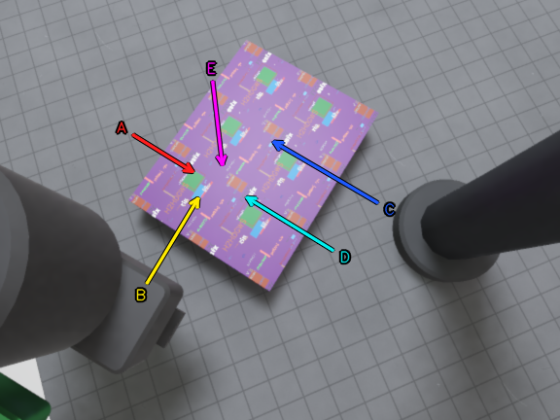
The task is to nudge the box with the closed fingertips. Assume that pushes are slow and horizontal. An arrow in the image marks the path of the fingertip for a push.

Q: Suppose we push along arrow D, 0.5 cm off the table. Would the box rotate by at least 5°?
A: Yes

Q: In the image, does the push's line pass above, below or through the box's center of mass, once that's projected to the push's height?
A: Below it

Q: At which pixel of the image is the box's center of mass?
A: [257, 162]
